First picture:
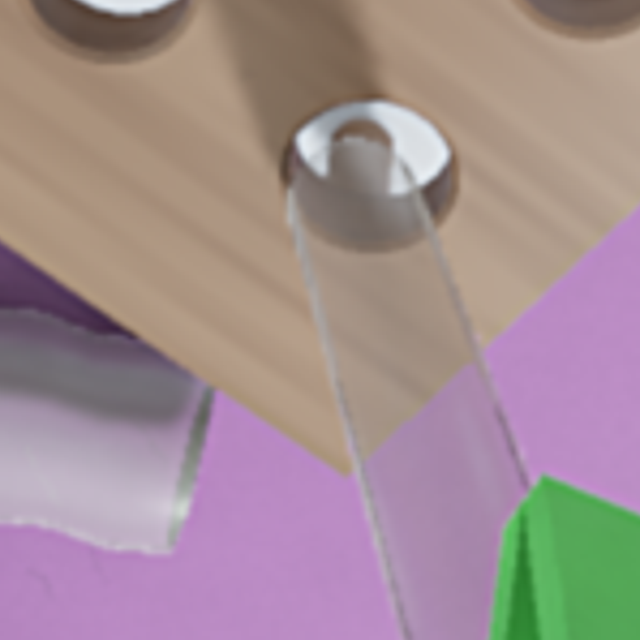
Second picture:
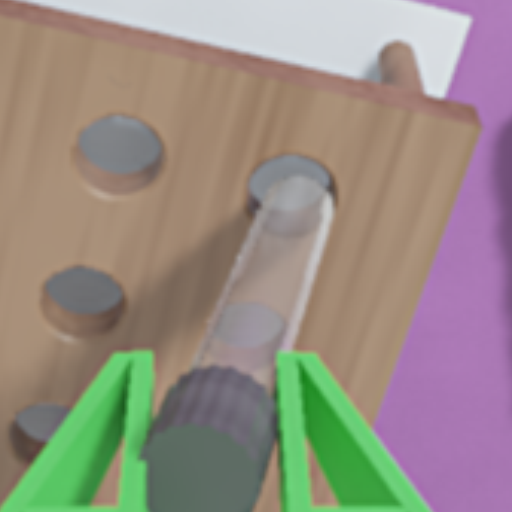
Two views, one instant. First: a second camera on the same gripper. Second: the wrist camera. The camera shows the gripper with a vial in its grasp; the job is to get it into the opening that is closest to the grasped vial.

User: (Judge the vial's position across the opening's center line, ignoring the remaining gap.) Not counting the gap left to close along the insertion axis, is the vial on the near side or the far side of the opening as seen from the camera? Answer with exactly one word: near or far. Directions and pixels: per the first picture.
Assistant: far
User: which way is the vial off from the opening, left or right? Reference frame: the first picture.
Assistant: left
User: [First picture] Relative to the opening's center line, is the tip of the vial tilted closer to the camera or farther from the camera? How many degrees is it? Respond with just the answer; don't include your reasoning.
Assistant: farther, 6°
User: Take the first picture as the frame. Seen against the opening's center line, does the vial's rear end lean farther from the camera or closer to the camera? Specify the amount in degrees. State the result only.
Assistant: closer, 6°
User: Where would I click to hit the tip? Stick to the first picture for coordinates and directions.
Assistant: (350, 193)
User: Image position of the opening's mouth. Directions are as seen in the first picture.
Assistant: (369, 178)
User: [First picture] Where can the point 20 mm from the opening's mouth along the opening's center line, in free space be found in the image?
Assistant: (348, 377)
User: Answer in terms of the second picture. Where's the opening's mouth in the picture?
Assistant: (290, 196)
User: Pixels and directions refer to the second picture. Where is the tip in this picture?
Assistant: (298, 206)
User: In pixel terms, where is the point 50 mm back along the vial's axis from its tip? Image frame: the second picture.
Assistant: (228, 396)
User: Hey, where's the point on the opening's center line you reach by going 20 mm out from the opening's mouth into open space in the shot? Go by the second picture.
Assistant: (297, 287)
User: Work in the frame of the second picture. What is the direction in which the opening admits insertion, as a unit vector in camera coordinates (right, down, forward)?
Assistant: [0.00, -0.50, 0.87]
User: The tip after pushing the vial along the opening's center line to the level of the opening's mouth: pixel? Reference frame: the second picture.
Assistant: (298, 202)
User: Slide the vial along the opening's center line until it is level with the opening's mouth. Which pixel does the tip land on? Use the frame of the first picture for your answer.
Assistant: (351, 185)
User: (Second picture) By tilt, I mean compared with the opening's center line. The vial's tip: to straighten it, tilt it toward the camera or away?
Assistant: Toward, by 10°.
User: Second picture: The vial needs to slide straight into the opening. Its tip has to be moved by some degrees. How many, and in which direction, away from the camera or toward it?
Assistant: 10 degrees, toward the camera.
